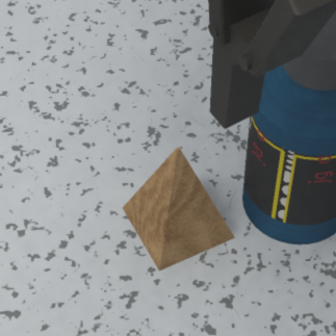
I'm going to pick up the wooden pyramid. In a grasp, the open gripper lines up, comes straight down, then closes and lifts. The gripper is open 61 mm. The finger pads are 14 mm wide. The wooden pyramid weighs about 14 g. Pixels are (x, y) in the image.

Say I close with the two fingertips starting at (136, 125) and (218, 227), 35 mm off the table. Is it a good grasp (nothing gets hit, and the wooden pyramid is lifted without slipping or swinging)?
Yes
